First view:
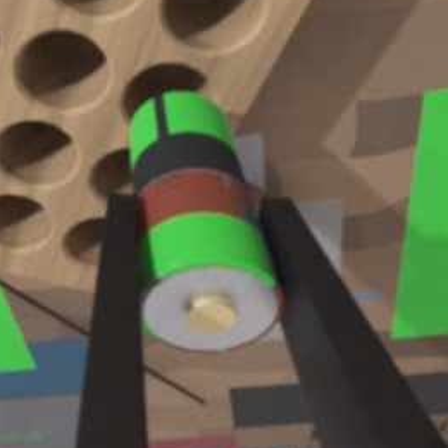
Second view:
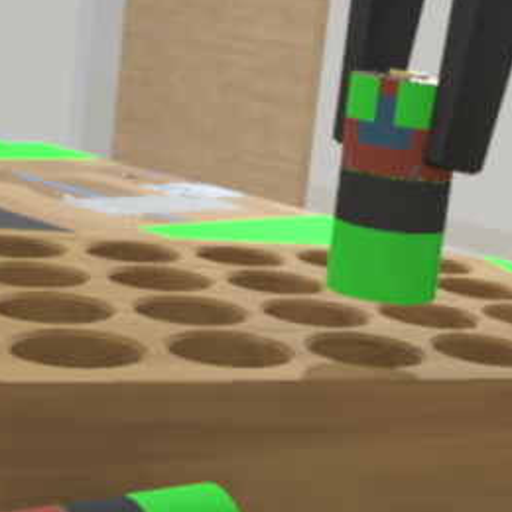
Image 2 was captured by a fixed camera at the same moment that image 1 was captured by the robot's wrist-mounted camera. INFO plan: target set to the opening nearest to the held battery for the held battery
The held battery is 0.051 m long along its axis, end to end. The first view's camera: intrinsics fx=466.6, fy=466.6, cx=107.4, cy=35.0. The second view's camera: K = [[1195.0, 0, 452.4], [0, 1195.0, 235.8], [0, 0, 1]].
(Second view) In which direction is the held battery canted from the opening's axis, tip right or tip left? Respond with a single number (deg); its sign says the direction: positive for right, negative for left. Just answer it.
0.0
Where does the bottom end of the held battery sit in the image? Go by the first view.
x=178, y=131
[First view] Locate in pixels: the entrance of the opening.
x=169, y=104
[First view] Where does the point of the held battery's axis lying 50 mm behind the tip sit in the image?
x=209, y=311
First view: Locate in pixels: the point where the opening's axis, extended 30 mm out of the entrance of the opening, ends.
x=180, y=176
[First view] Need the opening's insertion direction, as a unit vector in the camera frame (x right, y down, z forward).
[0.02, -0.45, 0.89]
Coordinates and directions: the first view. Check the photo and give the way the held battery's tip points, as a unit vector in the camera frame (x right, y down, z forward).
[0.02, -0.45, 0.89]
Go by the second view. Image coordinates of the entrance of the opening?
x=365, y=348
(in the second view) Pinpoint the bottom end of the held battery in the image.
x=380, y=291
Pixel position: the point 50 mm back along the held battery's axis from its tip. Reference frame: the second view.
x=408, y=77
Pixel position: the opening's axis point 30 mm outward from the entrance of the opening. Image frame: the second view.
x=382, y=224
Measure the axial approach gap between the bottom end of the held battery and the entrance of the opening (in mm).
14 mm
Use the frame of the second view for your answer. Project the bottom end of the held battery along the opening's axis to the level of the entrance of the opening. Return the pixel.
x=372, y=349
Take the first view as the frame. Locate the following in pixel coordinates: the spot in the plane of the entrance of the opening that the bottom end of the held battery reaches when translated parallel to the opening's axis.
x=173, y=101
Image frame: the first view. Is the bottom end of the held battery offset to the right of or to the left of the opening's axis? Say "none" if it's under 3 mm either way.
none
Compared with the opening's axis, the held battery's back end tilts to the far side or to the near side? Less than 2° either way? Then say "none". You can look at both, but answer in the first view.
none
